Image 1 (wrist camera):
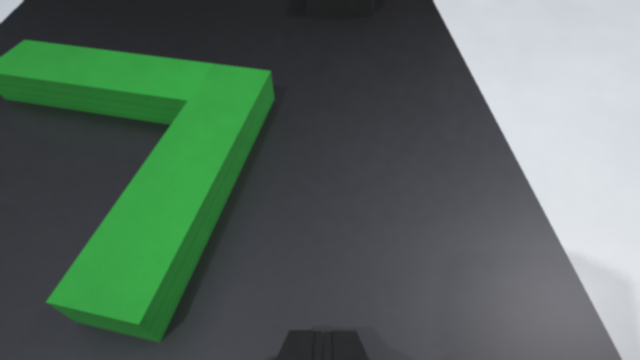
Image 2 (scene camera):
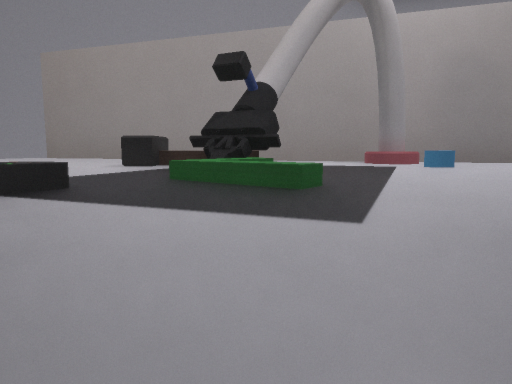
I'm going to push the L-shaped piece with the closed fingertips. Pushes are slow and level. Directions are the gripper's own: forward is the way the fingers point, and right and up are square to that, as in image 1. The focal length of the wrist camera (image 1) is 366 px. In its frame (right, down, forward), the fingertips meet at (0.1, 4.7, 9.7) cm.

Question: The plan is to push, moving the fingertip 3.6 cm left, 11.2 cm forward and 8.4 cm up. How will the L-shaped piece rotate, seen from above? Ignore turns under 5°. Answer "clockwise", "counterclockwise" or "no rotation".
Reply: counterclockwise
